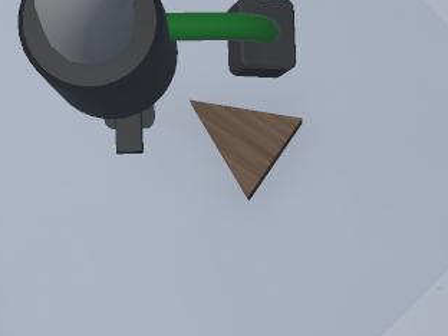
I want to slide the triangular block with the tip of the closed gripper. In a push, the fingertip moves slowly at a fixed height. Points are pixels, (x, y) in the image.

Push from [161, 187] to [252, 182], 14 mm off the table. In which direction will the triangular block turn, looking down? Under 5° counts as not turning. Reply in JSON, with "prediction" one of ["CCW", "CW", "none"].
{"prediction": "CCW"}
